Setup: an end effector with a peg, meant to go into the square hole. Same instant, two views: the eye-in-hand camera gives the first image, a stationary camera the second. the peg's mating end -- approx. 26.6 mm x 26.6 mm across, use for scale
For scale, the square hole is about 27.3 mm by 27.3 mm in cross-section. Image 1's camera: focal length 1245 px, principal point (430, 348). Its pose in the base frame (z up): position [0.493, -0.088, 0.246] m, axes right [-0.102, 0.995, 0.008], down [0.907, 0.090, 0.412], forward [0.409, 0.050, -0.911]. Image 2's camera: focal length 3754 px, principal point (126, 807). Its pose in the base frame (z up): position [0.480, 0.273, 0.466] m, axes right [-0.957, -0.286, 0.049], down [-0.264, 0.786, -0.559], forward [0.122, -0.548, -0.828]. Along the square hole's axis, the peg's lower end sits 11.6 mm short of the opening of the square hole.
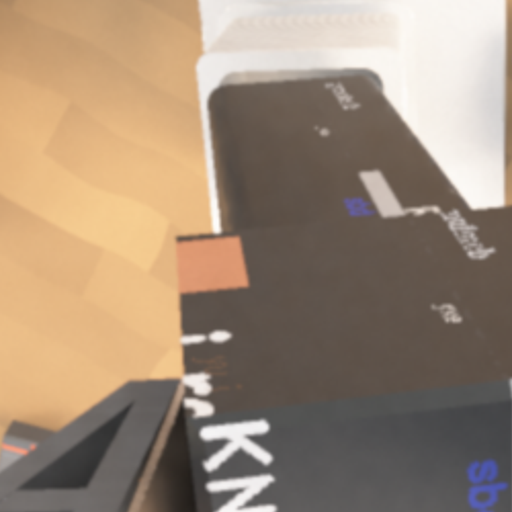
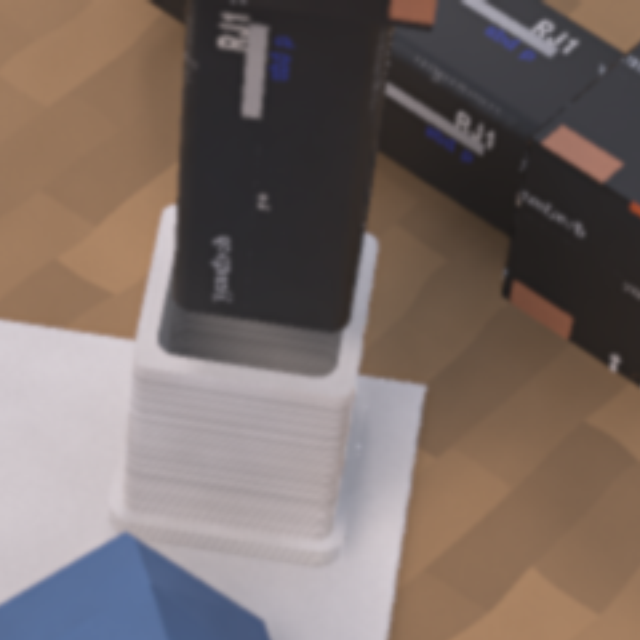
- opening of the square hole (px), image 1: (305, 151)
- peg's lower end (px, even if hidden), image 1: (298, 162)
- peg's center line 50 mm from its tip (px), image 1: (341, 272)
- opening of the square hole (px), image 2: (256, 298)
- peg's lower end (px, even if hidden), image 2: (271, 247)
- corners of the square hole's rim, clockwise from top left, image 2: (181, 219), (357, 246), (335, 380), (153, 352)
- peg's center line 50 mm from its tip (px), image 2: (290, 52)
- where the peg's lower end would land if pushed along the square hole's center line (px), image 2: (265, 300)
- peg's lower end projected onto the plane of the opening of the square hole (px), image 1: (304, 143)
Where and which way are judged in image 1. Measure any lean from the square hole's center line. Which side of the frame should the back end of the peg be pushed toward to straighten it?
Left
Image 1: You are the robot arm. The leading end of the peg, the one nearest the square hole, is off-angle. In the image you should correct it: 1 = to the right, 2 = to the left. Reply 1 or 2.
1
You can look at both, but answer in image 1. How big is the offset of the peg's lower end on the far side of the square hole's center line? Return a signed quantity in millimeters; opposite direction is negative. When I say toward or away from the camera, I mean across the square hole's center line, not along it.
-1.2
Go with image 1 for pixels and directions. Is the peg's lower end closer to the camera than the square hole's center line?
yes
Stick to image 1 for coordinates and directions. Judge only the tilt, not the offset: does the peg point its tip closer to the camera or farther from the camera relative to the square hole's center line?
farther
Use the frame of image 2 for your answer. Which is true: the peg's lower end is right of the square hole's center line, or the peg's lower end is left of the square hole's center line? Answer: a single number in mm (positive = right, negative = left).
+1.3
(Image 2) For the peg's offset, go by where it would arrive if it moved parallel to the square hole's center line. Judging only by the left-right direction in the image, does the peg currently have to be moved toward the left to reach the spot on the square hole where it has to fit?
Yes
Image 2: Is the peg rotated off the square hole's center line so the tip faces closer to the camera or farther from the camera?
farther
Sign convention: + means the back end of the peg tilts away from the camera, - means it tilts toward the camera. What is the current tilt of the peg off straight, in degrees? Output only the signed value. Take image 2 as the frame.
-11
